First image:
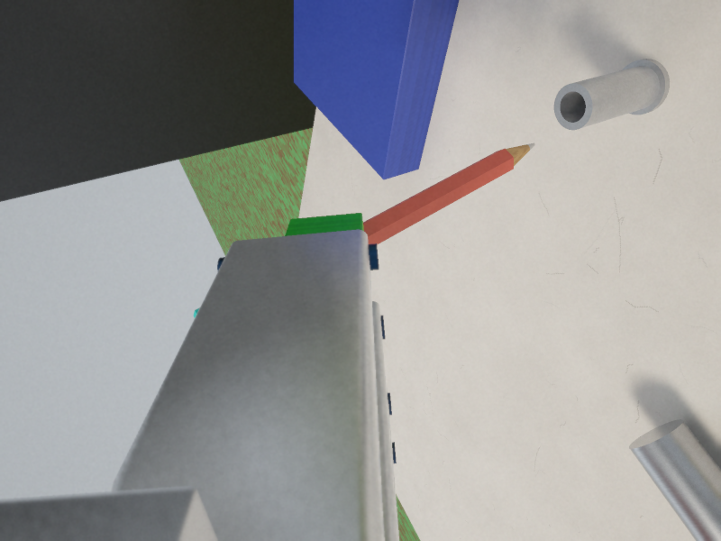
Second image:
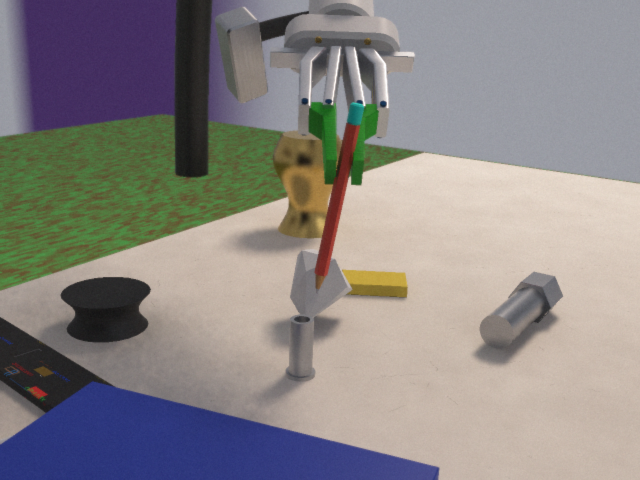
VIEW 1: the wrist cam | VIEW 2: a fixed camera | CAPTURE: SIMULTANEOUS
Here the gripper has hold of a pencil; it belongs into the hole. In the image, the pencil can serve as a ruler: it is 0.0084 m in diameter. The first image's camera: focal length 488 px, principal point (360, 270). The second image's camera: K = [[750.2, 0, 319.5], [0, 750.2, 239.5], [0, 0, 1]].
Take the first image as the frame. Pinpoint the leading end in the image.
(534, 144)
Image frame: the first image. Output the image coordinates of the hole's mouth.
(572, 107)
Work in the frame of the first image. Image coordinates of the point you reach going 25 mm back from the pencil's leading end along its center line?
(478, 174)
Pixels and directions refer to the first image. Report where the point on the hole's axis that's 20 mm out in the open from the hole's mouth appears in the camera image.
(530, 119)
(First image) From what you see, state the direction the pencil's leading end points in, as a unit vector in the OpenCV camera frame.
[0.82, -0.47, 0.32]
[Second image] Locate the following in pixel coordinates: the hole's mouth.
(302, 319)
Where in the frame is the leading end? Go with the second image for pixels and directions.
(316, 293)
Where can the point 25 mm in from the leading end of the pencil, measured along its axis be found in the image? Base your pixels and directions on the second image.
(324, 256)
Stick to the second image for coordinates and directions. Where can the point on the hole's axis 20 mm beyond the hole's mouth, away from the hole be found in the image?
(302, 290)
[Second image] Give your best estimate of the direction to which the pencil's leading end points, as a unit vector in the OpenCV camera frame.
[-0.20, 0.94, 0.29]
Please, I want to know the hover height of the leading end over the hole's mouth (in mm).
17.9
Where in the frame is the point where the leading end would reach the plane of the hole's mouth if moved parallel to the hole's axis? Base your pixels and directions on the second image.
(315, 319)
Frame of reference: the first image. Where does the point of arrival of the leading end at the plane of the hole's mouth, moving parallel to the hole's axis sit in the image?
(570, 132)
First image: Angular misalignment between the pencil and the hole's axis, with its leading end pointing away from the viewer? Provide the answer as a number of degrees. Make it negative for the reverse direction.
-3
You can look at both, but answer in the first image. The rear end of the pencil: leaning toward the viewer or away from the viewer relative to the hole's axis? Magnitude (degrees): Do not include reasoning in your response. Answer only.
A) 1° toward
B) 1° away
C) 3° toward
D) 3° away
D
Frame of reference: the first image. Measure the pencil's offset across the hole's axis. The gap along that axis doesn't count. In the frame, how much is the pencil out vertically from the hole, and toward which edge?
8.2 mm, toward the bottom edge
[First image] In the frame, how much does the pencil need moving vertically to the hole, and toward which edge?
8.2 mm, toward the top edge
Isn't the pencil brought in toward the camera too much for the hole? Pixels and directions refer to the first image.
No
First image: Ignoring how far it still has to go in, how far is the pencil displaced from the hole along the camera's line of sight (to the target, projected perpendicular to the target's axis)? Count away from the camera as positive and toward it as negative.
+3.0 mm
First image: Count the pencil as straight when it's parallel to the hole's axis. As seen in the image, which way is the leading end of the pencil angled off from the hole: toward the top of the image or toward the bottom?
top
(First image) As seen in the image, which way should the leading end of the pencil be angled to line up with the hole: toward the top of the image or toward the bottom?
bottom
